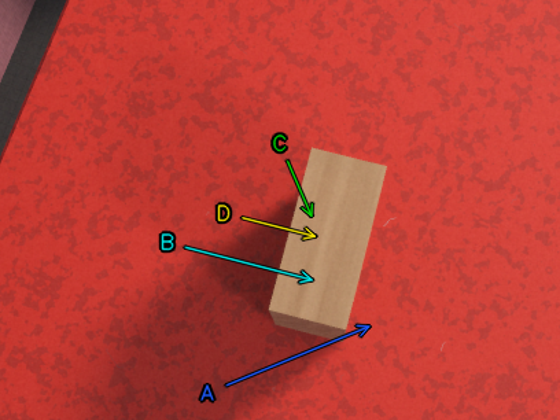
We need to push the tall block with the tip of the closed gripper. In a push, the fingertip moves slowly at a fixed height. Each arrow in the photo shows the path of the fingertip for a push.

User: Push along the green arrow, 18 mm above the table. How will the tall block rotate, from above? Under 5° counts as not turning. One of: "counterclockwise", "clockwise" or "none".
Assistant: clockwise
